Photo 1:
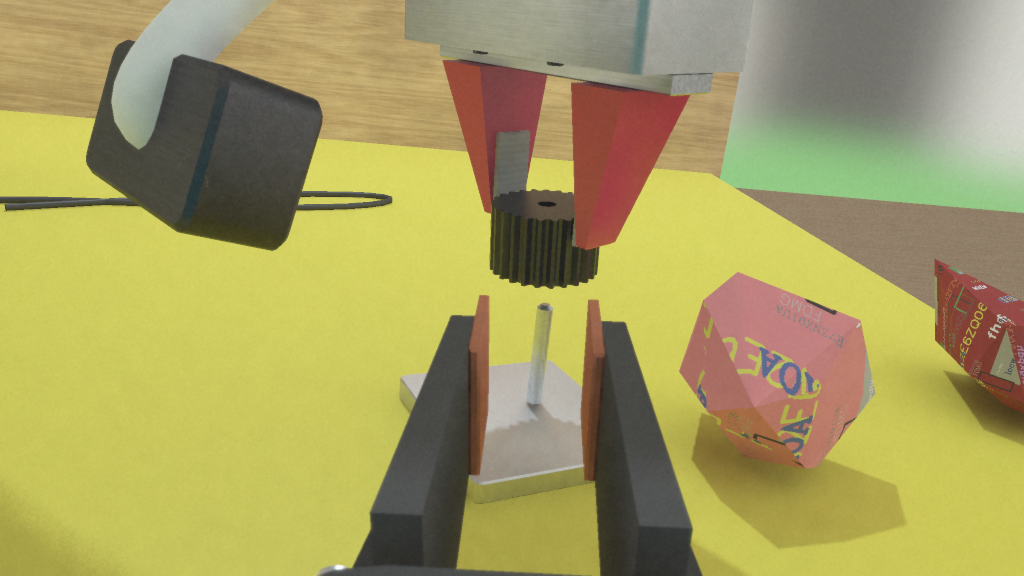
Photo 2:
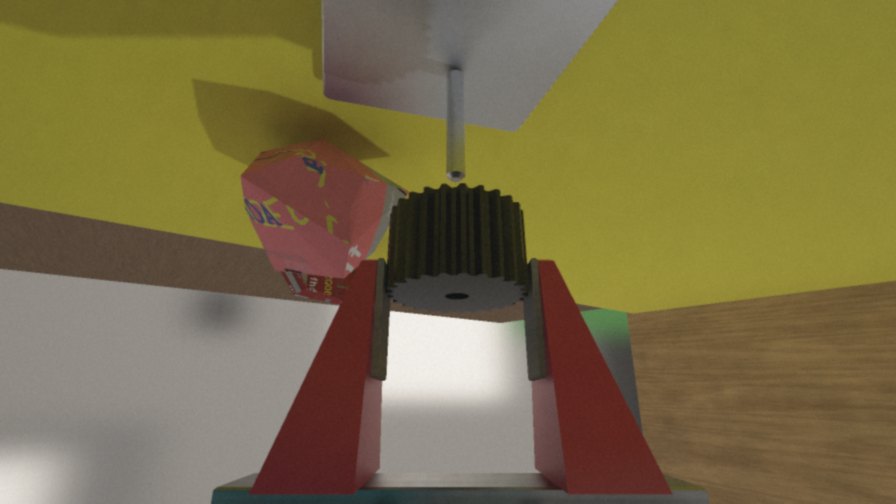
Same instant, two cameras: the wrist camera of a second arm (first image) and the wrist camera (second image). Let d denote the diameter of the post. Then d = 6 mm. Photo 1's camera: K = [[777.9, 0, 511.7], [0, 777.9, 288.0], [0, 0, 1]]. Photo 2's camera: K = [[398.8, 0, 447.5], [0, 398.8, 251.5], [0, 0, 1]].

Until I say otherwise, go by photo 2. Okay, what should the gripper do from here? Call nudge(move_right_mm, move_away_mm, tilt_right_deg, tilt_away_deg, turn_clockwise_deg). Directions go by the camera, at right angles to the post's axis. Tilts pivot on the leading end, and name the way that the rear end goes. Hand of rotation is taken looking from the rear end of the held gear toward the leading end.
nudge(-0.1, 3.4, 0, 5, 0)
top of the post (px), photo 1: [545, 304]
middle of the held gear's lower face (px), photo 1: [543, 268]
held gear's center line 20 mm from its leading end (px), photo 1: [546, 213]
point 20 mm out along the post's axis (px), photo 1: [552, 251]
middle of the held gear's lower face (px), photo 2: [456, 218]
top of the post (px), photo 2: [455, 179]
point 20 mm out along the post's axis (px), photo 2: [456, 241]
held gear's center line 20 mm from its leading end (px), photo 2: [456, 284]
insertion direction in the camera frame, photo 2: [0.00, -0.95, 0.30]
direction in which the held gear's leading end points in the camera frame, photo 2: [0.00, -0.92, 0.38]
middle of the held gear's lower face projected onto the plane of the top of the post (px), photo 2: [456, 174]
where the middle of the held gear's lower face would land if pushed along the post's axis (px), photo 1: [538, 305]

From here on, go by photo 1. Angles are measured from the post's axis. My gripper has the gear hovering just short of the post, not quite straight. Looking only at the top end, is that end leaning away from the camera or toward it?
Toward the camera.

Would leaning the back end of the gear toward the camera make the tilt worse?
Yes

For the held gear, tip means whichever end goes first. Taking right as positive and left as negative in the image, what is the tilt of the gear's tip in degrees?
3°
